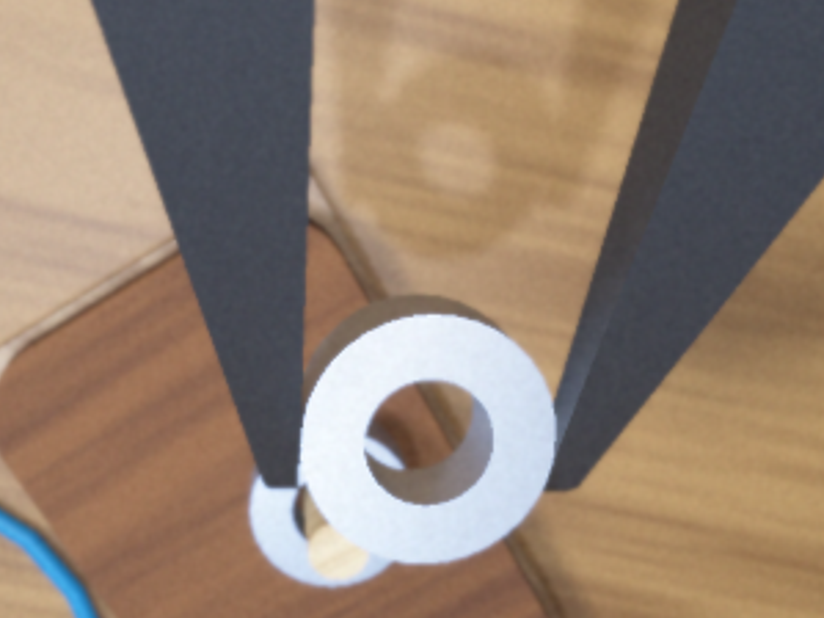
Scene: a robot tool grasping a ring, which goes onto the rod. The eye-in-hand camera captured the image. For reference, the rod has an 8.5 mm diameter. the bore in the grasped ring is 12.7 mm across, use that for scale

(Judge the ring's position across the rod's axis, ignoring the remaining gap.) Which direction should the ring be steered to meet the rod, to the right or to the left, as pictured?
It should be steered to the left.
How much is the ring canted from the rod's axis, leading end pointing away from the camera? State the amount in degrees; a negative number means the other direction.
2
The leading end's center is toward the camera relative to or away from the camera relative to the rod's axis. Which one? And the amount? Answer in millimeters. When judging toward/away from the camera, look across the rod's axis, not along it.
toward, 28.7 mm
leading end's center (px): x=413, y=411
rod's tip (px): x=338, y=551
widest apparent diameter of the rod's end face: 61 px
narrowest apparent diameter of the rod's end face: 56 px
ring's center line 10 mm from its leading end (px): x=425, y=436
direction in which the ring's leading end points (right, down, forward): [-0.03, -0.37, 0.93]
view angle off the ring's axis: 16°
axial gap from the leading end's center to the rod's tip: 36.1 mm
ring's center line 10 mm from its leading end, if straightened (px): x=423, y=440
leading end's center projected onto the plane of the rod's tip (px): x=385, y=333
